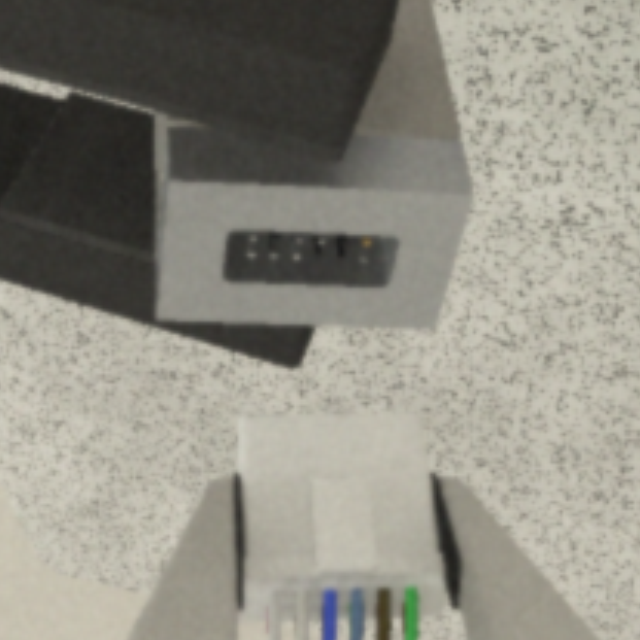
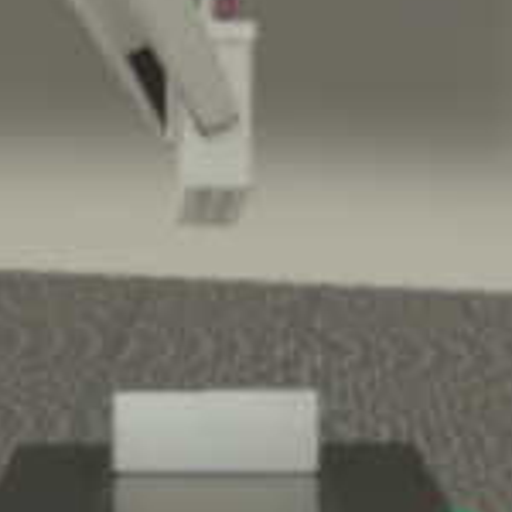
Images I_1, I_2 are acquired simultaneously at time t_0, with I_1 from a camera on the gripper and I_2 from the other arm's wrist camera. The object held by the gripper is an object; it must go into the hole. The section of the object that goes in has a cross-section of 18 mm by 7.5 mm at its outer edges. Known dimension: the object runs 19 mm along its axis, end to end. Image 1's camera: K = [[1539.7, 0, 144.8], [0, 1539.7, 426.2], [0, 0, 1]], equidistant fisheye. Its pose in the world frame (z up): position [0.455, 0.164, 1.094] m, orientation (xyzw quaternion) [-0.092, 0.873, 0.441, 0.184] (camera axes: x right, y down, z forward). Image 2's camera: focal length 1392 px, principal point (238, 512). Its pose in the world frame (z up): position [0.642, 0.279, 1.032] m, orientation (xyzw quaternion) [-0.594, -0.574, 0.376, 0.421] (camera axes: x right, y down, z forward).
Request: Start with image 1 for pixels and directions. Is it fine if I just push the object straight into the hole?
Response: No. Turn the object 5.0 degrees clockwise, as seen from its rear end. Then push it straight in.
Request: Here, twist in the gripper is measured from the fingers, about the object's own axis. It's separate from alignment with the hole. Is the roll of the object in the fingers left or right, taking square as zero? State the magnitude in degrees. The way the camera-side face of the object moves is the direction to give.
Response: 0.0 degrees
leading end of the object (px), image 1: (328, 434)
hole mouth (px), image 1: (310, 259)
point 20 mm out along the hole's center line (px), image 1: (324, 404)
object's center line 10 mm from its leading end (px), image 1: (336, 519)
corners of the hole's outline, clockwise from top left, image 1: (227, 229), (401, 236), (388, 288), (220, 282)
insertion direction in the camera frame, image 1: [0.00, -0.79, 0.61]
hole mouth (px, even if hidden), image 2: (215, 409)
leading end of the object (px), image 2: (212, 208)
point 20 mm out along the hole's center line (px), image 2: (214, 241)
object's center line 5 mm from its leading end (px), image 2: (212, 166)
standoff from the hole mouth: 24.0 mm
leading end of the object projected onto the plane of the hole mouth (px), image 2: (213, 409)
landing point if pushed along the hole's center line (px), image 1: (311, 258)
